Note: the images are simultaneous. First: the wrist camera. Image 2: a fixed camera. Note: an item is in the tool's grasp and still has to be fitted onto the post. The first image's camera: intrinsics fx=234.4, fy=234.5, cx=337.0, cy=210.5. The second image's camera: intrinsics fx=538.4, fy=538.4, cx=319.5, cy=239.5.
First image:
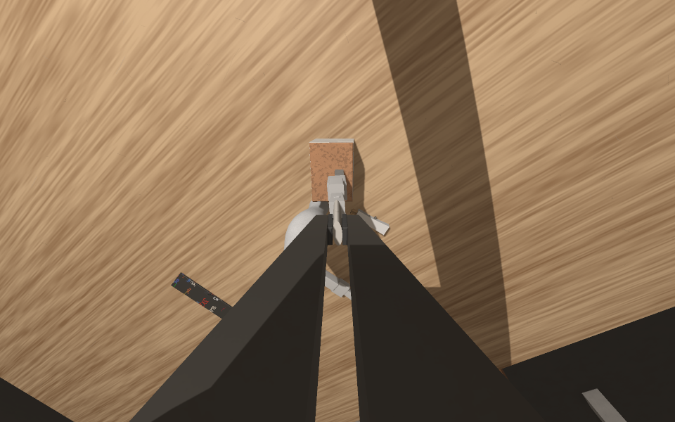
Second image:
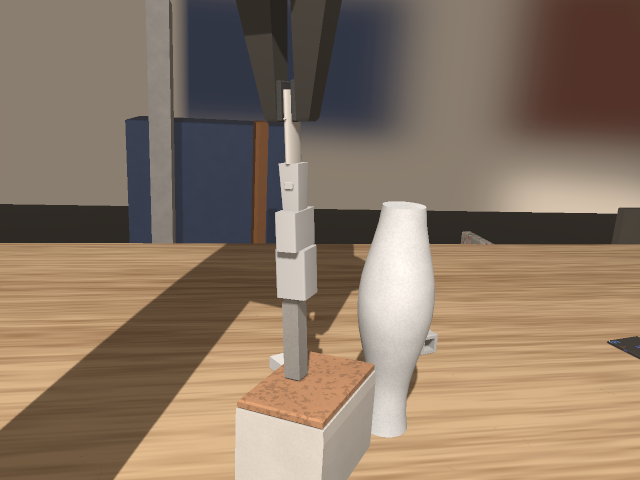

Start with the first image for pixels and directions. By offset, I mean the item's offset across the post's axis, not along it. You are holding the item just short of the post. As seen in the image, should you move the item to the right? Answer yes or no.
Yes
